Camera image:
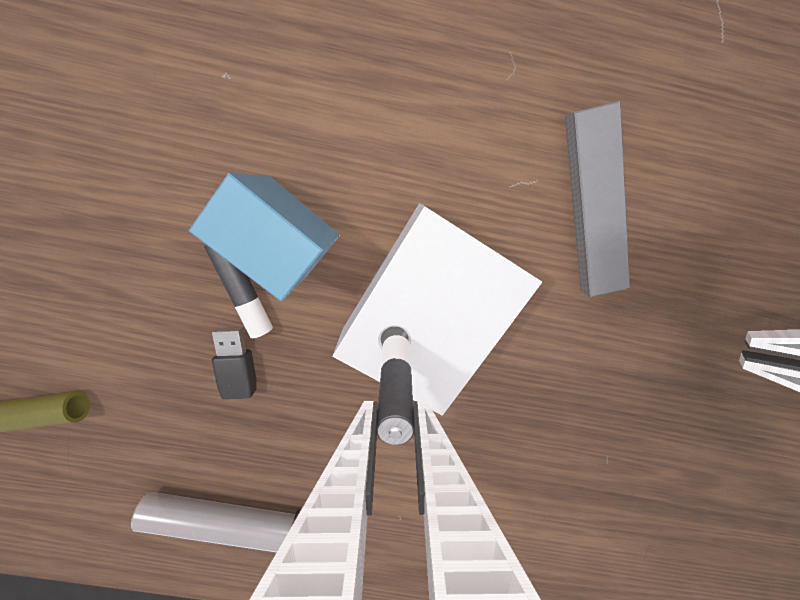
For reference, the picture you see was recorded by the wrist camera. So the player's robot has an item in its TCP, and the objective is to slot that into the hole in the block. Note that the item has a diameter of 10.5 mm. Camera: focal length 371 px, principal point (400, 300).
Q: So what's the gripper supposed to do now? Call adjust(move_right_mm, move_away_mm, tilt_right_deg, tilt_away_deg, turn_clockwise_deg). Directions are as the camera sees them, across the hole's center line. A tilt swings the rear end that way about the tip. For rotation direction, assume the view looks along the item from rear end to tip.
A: adjust(-0.8, -1.7, 0, -7, 0)

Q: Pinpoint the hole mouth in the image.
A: (394, 340)

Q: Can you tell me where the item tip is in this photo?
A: (396, 346)

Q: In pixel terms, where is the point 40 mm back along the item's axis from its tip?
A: (395, 421)

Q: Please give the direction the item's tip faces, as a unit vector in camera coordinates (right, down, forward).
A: [0.00, -0.41, 0.91]

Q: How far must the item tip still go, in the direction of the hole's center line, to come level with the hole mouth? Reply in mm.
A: 2 mm

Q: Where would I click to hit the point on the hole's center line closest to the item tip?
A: (394, 342)

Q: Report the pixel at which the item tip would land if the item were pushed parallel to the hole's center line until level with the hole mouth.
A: (396, 344)
